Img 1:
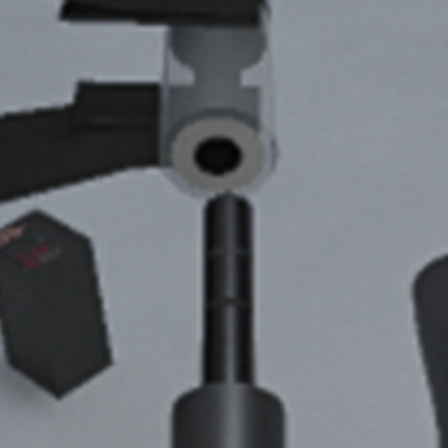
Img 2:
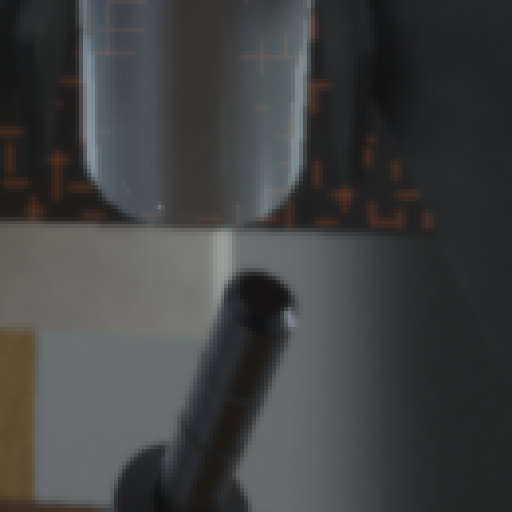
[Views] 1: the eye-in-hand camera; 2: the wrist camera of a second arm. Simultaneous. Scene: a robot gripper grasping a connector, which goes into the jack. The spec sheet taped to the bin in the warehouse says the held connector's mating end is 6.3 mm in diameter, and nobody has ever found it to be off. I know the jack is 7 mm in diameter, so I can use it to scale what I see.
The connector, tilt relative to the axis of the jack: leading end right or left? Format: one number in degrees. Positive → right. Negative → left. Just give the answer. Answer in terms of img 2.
12
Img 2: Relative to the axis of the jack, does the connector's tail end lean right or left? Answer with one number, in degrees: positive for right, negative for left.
-12
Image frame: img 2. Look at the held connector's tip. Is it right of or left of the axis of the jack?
Right
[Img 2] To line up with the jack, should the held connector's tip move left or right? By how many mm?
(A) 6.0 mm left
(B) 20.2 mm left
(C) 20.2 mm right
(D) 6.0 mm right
A
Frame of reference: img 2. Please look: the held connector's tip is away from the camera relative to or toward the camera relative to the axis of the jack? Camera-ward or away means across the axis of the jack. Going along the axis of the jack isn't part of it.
Away
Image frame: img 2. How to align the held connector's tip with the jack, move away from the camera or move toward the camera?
Toward
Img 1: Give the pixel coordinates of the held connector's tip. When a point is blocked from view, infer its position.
(228, 203)
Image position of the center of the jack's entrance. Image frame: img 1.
(217, 155)
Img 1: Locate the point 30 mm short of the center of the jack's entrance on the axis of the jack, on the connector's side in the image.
(217, 305)
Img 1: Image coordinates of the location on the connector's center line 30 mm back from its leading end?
(228, 411)
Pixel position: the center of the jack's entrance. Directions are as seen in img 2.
(192, 147)
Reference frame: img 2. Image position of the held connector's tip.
(263, 294)
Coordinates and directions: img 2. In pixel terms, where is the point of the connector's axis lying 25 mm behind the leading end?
(195, 476)
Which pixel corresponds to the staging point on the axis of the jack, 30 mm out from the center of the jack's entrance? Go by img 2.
(189, 401)
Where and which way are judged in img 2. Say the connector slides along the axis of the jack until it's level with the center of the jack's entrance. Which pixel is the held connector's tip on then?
(271, 137)
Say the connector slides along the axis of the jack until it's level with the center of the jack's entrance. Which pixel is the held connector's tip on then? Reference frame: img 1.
(227, 120)
